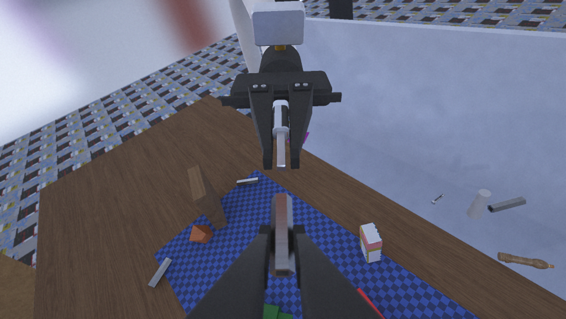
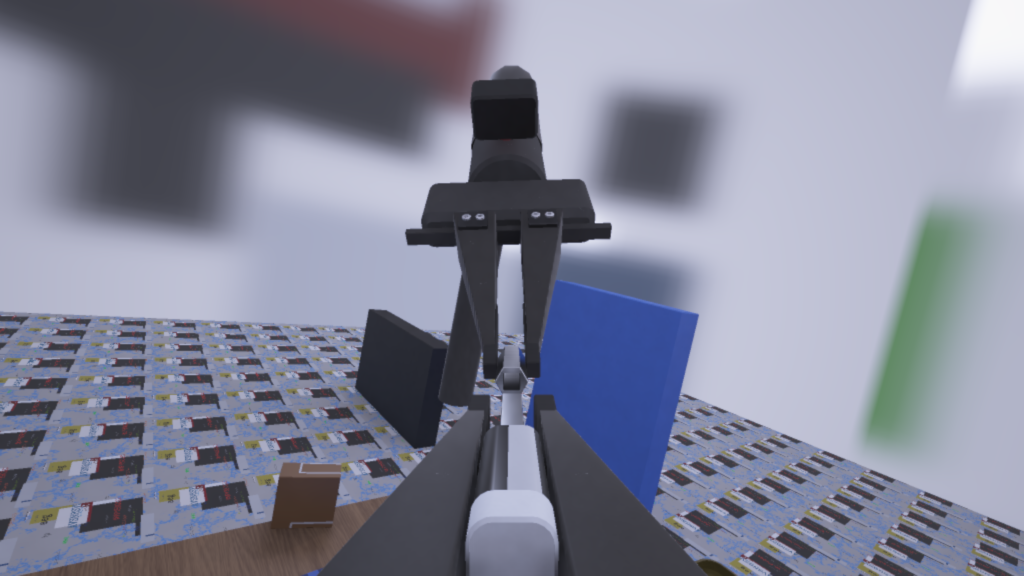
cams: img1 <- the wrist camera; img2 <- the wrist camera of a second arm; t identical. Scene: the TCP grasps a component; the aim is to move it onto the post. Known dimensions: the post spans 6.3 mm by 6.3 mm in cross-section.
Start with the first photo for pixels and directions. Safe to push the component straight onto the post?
Yes. It's lined up and straight, so push it straight on.
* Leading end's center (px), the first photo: x=281, y=198
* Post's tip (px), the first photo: x=281, y=168
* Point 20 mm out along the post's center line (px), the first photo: x=281, y=191
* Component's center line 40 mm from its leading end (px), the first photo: x=282, y=262
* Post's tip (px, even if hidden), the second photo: x=512, y=402
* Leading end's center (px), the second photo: x=511, y=381
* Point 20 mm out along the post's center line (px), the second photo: x=512, y=385
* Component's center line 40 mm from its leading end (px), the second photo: x=511, y=359
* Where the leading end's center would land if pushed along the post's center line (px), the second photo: x=511, y=401
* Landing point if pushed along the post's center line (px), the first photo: x=281, y=168
